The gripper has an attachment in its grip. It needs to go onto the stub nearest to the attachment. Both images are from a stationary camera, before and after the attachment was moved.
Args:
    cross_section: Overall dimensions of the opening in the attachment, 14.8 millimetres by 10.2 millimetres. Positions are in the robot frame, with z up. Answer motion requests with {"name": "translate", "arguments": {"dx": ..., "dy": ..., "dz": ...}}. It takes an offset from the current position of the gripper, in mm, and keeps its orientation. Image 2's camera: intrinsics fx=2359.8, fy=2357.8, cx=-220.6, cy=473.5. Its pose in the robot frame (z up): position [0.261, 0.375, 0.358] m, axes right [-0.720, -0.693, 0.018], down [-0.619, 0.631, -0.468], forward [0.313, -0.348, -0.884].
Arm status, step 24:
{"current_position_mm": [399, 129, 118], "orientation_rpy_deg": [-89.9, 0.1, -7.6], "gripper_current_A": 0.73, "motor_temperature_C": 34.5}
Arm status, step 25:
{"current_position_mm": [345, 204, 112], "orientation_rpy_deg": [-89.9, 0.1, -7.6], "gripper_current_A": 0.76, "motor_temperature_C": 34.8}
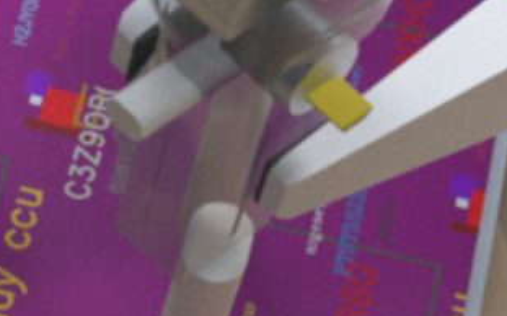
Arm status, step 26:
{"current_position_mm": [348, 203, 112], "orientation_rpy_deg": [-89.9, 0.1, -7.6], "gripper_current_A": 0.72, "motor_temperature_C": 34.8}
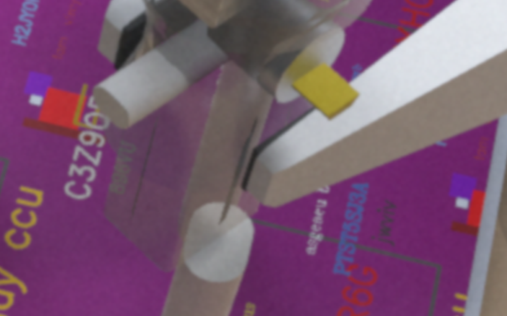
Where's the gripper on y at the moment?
203 mm
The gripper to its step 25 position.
{"name": "translate", "arguments": {"dx": -3, "dy": 1, "dz": 0}}
